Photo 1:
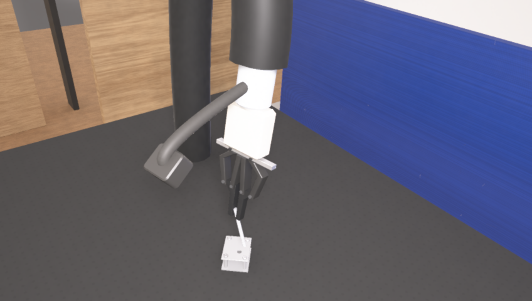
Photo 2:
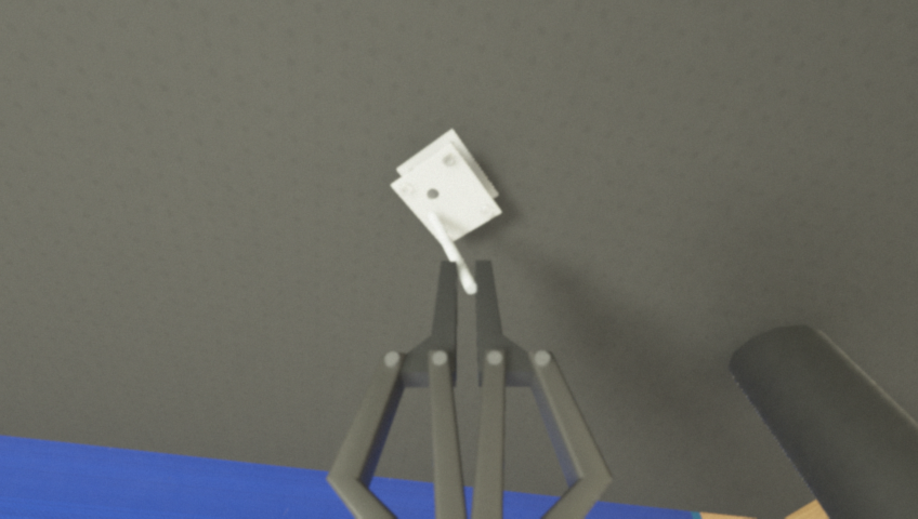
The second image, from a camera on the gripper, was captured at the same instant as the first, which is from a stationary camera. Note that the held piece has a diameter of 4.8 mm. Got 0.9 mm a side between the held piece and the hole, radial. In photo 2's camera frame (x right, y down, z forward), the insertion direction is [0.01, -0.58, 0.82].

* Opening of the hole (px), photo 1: (239, 251)
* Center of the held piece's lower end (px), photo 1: (244, 246)
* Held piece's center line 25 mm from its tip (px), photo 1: (240, 231)
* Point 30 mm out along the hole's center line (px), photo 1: (239, 236)
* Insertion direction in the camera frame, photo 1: [-0.05, 0.84, 0.55]
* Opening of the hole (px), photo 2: (433, 194)
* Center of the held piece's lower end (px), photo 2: (432, 215)
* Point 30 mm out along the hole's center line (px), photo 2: (428, 224)
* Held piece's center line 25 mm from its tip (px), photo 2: (446, 240)
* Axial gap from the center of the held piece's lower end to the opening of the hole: 3.2 mm
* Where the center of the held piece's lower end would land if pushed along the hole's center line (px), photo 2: (433, 212)
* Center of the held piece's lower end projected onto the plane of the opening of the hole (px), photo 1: (244, 247)
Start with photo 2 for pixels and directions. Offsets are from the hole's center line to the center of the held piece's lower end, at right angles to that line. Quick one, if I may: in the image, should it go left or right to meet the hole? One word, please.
left
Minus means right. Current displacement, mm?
-1.3 mm
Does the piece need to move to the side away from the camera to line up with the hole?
No
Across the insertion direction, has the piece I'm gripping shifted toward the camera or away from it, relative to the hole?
It has shifted away from the camera.
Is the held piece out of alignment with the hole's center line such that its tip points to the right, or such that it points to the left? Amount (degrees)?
18° left
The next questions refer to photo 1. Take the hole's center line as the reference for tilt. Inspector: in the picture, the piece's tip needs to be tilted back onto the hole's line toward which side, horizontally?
Left
